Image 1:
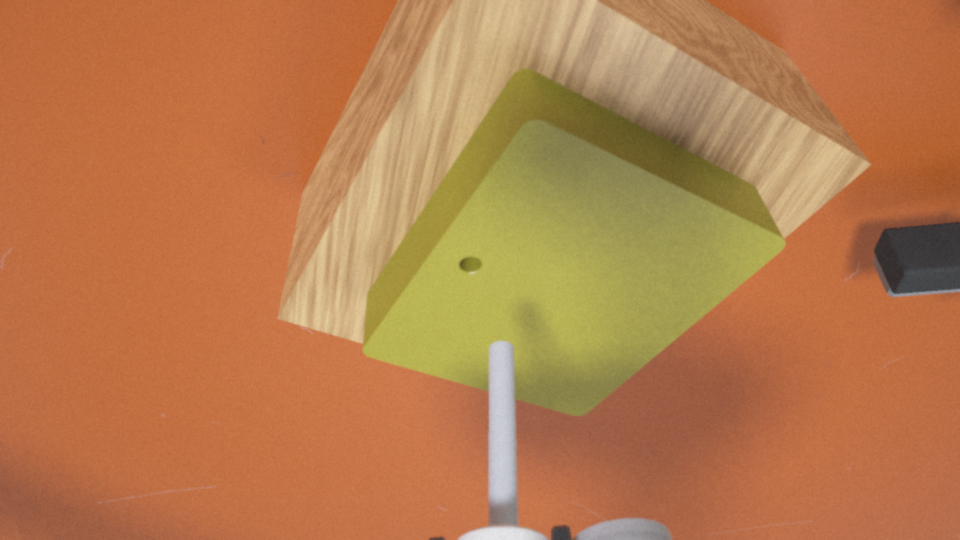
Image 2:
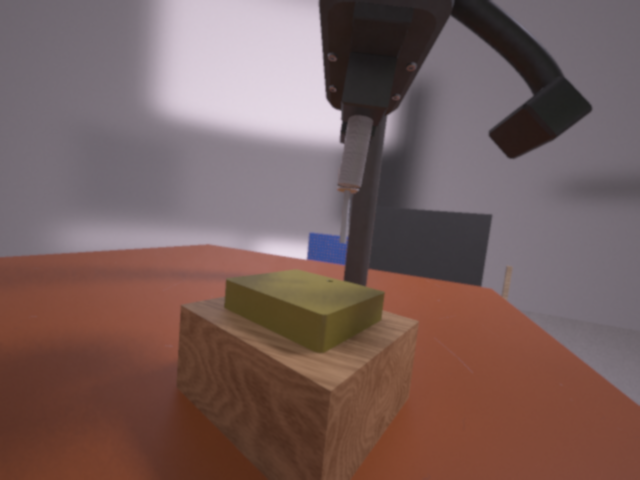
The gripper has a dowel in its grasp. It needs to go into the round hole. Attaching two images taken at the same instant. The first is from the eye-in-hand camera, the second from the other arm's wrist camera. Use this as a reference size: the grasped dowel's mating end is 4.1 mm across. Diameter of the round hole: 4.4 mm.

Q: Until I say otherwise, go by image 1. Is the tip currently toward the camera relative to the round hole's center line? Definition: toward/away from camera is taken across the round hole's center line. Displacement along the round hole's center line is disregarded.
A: yes

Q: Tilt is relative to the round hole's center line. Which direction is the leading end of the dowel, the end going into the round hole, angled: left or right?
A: right

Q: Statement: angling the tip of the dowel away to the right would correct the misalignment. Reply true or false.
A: false

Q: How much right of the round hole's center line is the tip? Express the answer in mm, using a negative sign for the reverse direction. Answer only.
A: 4

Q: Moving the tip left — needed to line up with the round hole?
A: yes
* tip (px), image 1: (501, 348)
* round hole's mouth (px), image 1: (470, 265)
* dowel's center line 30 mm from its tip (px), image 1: (503, 528)
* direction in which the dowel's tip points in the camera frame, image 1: [0.01, -0.73, 0.69]
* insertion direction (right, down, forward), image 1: [-0.06, -0.71, 0.70]
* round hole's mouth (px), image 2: (329, 280)
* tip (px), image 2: (342, 243)
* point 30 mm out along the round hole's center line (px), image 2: (334, 234)
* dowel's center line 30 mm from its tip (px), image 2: (347, 194)
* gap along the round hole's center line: 25 mm
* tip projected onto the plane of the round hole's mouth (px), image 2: (338, 283)
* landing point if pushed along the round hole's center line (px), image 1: (490, 243)

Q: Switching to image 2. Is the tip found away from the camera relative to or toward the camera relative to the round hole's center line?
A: toward

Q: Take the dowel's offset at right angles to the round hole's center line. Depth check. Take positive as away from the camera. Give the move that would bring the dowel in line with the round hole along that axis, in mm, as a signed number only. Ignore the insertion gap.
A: +4

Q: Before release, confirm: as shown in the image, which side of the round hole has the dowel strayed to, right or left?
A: Right

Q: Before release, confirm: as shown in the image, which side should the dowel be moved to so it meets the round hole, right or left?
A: Left
